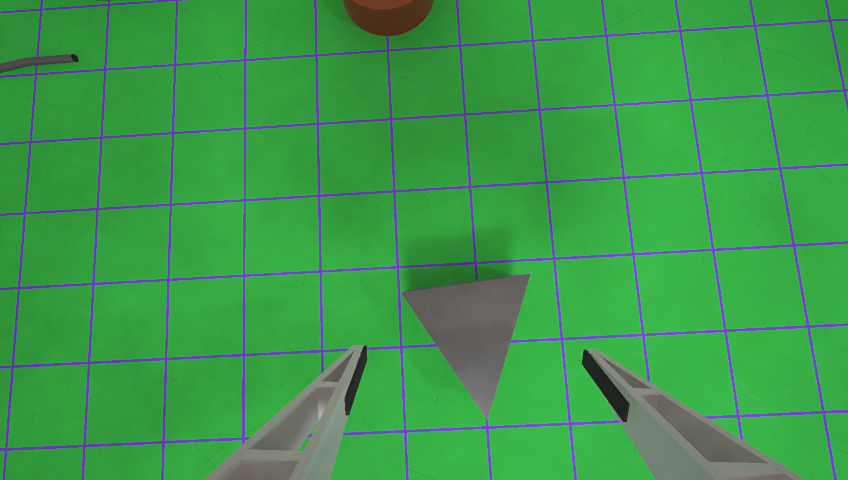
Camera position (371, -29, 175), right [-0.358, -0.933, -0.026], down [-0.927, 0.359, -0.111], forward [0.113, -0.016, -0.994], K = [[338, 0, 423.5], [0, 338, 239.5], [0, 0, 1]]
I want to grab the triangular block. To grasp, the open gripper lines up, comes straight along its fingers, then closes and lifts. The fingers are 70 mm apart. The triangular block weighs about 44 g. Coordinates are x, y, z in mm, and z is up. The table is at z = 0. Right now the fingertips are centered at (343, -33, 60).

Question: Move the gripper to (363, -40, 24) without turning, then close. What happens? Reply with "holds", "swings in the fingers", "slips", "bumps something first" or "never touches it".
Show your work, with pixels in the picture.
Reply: Open fingertips: (383, 285) and (542, 287)
Their height above the table: 24 mm
Way in: clear.
The fingers overlap it by 10 mm from their tips.
Width at the pads: 52 mm
Once gripped, the pads press on it about 10° from head-on.
Weight: about 44 g
Center of mass: (468, 322)
The pads can hold that.
Answer: holds

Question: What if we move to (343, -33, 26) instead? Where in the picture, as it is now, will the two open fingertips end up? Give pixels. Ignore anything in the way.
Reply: (382, 334) and (546, 337)

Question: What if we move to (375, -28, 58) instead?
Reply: (322, 267) and (526, 269)

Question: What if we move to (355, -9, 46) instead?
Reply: (303, 337) and (491, 340)
